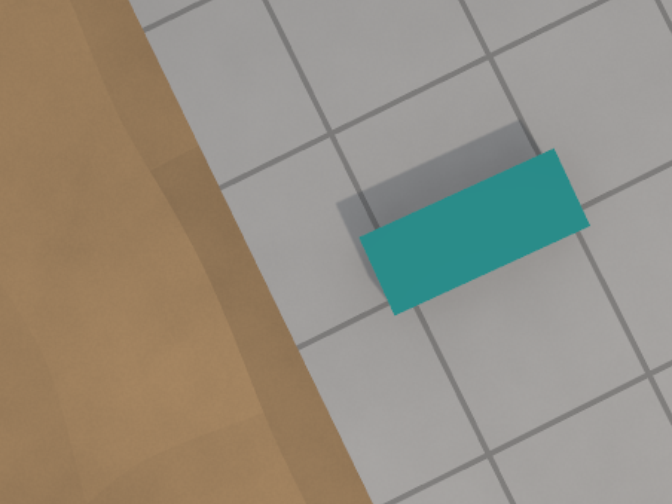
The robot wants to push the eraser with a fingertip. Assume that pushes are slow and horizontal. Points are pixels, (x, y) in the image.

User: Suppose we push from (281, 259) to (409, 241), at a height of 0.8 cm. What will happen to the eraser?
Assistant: It slides along with almost no turn.
